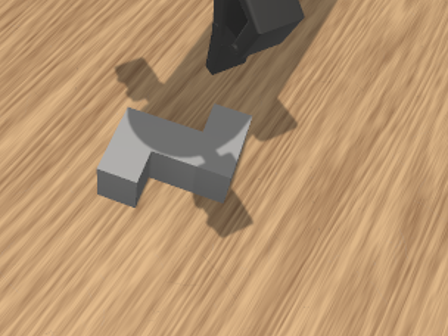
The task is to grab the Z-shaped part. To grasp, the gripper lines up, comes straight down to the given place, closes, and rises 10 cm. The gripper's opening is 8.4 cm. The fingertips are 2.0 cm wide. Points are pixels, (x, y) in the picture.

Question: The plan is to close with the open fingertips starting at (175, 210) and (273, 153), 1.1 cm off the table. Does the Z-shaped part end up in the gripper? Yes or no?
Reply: No
